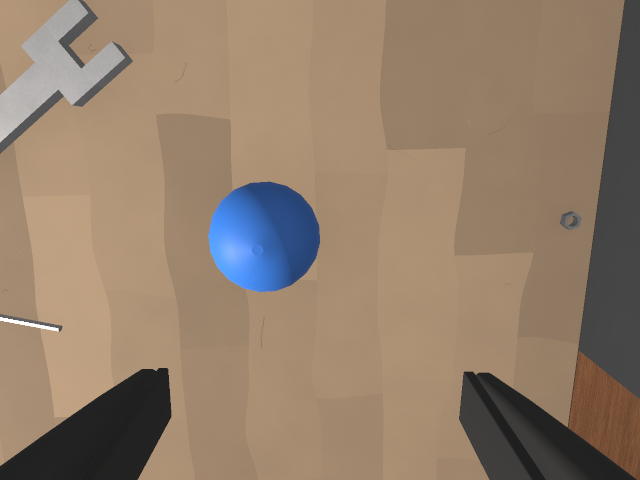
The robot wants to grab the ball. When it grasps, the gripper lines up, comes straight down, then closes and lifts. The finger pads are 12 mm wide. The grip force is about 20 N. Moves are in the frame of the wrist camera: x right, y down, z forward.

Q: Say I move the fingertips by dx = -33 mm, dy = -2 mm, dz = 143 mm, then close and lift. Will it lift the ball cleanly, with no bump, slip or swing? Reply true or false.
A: false
